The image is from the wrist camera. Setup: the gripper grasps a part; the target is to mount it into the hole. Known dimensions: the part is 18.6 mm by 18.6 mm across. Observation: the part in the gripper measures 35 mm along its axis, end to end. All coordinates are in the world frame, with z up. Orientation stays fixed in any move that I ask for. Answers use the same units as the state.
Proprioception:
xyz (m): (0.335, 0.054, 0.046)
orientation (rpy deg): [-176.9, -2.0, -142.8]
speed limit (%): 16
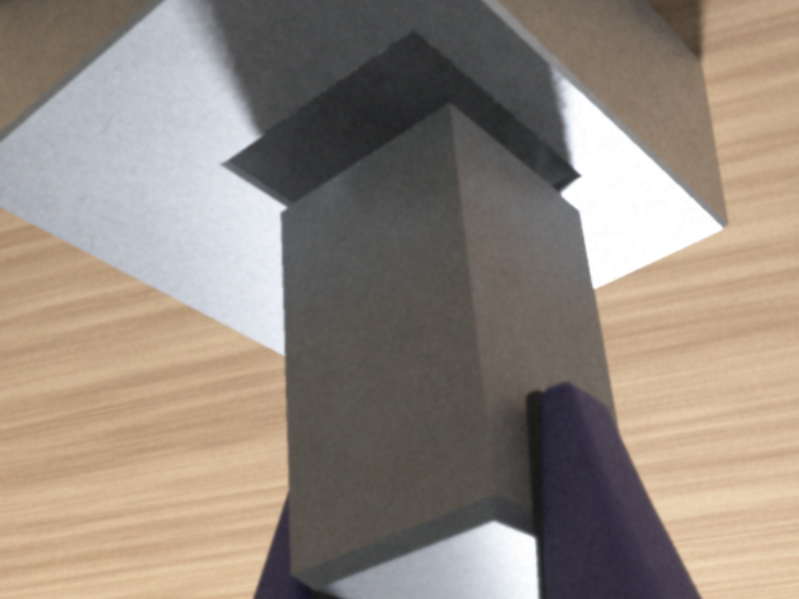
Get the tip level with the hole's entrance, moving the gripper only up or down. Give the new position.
(0.335, 0.054, 0.045)
